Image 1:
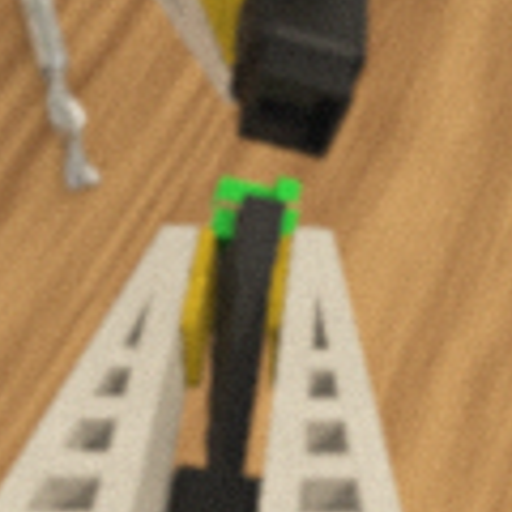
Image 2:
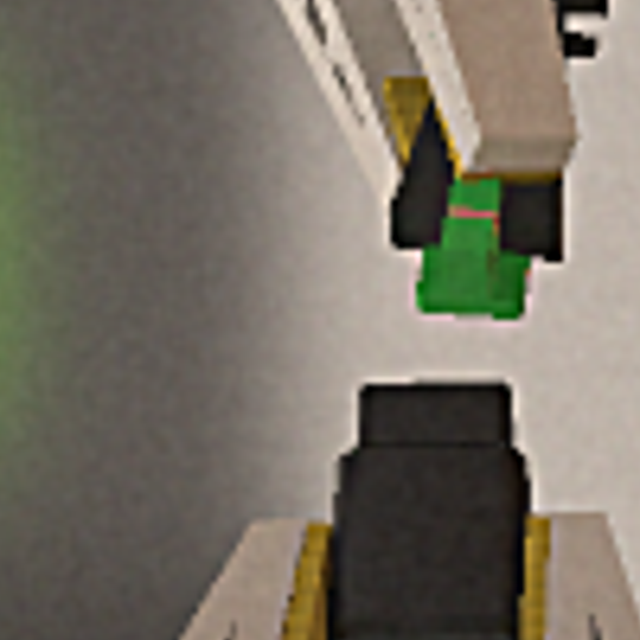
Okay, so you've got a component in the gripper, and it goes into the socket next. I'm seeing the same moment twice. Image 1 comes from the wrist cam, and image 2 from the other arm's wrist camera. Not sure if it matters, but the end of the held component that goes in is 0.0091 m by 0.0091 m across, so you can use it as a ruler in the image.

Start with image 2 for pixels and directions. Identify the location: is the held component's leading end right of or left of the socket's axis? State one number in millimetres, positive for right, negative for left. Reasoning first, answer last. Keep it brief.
Leading end at (466, 284), socket at (440, 425)
Gap along the axis ≈ 12.1 mm
Pushed straight in, it lands at (463, 398)
Its miss has a component of 22.2 px right
Scale that way ≈ 12.19 px/mm
Offset = 22.2 / 12.19 = 1.8 mm
So: 1.8
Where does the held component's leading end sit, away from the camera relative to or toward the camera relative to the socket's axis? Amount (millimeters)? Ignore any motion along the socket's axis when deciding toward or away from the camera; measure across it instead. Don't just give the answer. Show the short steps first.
Image 2: leading end at (466, 284), socket at (440, 425)
Image 1: leading end at (253, 192), socket at (294, 117)
Let g be the gap along the axis, d the offset away from image 2's camera, and s the offset to the right in image 2
s ≈ 1.8 mm
In image 2 it looks 12.1 mm out along the axis: 0.81 g - 0.58 d = 12.1
In image 1 it looks -4.2 mm across the axis (right is positive): 0.99 d - 0.17 s = -4.2
Solving: g = 12.1 mm, d = -3.9 mm
So: 3.9 mm toward
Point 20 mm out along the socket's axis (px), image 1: (285, 238)
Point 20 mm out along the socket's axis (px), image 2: (446, 241)
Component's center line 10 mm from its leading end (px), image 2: (482, 197)
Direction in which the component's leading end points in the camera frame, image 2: [-0.08, 0.81, -0.58]
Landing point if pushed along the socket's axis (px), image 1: (260, 121)
